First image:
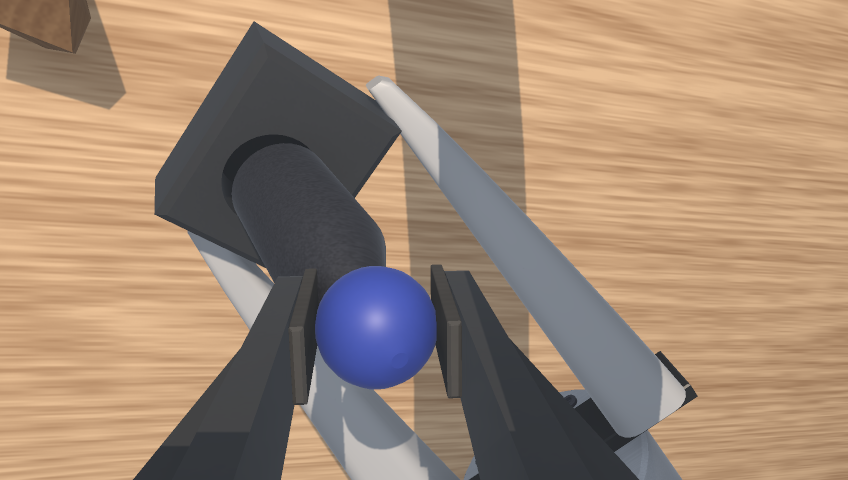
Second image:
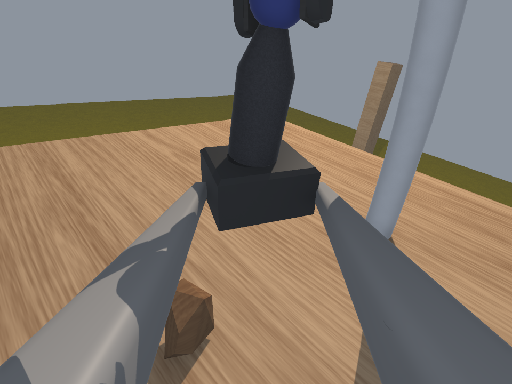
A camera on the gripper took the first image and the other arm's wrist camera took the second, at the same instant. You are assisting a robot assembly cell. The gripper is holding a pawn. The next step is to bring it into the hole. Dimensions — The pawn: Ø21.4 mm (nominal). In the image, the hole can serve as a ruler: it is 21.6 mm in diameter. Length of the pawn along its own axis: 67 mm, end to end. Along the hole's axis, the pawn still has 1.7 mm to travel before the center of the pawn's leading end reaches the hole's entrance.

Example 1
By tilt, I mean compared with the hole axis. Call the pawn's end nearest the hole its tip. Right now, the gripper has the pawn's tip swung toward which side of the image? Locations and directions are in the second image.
Left
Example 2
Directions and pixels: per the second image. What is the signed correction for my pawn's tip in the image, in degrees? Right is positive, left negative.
6.3°
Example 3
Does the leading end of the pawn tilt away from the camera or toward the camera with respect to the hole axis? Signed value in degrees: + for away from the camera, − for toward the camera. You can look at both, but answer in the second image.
4.6
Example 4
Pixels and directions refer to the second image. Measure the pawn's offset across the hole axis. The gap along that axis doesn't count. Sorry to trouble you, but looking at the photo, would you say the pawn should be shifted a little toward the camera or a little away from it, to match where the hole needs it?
away
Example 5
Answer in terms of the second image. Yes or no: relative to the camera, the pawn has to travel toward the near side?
No
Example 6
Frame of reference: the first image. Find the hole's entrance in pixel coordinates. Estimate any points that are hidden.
[272, 182]
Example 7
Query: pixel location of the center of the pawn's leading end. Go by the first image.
[281, 189]
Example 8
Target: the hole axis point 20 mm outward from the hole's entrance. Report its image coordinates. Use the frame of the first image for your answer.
[284, 221]
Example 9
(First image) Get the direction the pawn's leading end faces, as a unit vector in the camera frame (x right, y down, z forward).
[-0.41, -0.43, 0.81]
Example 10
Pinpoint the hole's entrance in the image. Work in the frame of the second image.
[251, 156]
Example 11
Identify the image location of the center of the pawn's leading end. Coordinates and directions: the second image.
[252, 154]
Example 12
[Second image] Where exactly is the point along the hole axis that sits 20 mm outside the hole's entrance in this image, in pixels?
[253, 110]
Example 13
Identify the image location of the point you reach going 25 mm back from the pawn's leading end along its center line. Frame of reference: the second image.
[262, 96]
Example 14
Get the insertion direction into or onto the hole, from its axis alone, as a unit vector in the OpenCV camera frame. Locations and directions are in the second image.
[-0.04, 0.86, 0.51]
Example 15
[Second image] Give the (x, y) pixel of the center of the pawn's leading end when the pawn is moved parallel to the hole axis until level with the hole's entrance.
[252, 158]
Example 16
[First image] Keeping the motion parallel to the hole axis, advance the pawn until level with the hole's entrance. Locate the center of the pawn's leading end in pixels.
[280, 186]
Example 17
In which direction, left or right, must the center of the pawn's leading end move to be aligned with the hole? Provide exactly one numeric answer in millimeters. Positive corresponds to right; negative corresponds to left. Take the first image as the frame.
-1.2
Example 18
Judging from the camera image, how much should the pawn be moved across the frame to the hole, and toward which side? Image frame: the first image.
1.2 mm toward the left
